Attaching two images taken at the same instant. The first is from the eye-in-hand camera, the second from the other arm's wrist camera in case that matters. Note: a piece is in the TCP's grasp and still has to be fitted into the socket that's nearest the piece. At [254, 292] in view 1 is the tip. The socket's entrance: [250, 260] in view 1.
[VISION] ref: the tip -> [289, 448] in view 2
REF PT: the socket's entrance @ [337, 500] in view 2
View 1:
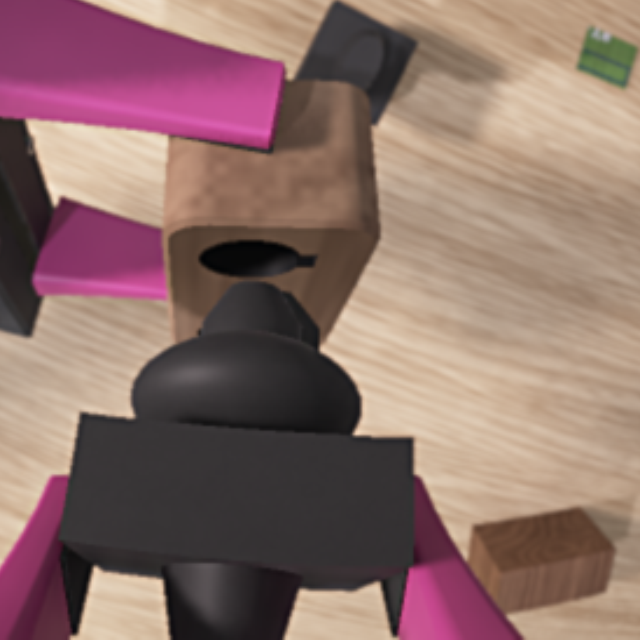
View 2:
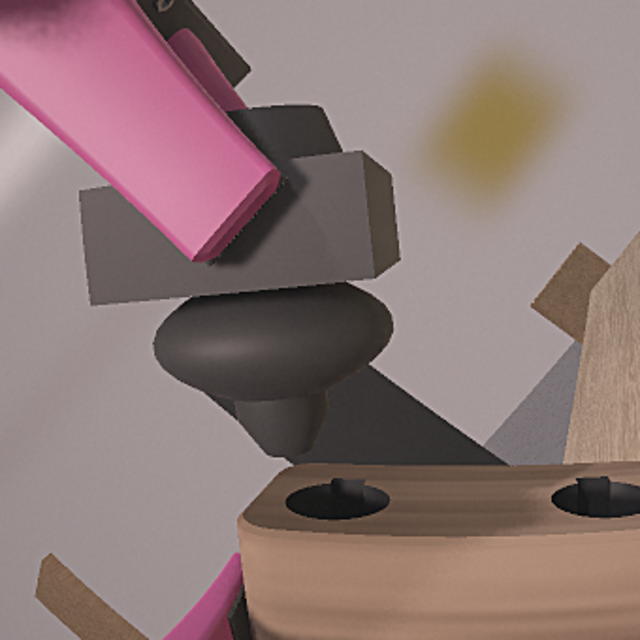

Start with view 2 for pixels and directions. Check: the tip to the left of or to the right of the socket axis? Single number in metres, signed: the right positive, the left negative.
-0.0074

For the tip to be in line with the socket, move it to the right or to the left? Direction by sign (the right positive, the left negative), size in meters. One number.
0.0074

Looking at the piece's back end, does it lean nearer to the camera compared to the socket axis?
Yes

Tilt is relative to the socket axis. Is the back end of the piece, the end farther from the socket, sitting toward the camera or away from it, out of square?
Toward the camera

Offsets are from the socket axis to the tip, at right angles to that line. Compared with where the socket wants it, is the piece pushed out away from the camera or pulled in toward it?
Pushed out

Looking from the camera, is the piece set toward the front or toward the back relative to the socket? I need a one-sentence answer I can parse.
It is set toward the back.

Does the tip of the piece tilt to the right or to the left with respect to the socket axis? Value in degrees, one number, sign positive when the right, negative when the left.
6

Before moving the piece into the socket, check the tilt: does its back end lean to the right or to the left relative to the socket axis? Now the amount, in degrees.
Left, 6°

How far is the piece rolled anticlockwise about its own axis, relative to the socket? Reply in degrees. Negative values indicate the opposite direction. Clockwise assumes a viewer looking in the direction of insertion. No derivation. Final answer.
1

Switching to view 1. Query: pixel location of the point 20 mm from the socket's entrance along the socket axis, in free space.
[249, 374]

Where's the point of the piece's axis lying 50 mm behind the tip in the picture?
[227, 619]

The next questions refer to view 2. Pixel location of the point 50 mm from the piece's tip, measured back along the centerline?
[250, 141]

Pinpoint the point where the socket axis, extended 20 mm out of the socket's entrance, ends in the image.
[332, 382]

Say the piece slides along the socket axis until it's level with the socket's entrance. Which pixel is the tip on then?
[292, 497]

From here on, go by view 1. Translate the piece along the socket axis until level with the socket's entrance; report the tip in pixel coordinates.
[255, 242]
